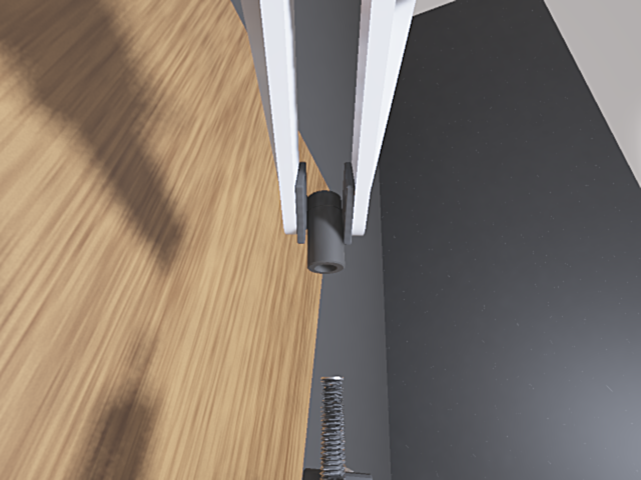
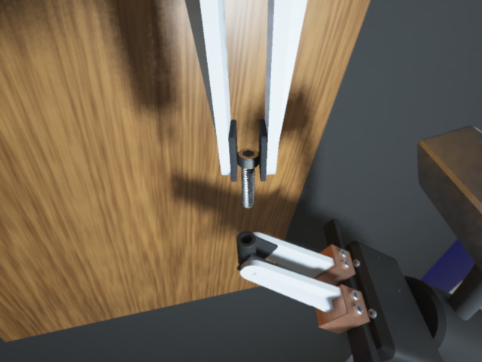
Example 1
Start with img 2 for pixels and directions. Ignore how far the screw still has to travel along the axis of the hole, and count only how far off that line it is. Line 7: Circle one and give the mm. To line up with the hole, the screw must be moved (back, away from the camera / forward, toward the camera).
Back, away from the camera, 1 mm

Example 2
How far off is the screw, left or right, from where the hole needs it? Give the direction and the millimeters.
1 mm right

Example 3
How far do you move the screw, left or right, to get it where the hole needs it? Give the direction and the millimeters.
1 mm left

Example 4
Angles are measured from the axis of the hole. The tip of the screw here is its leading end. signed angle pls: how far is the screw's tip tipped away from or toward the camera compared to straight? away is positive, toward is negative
-2°

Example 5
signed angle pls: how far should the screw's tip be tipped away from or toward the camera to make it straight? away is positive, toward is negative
+2°
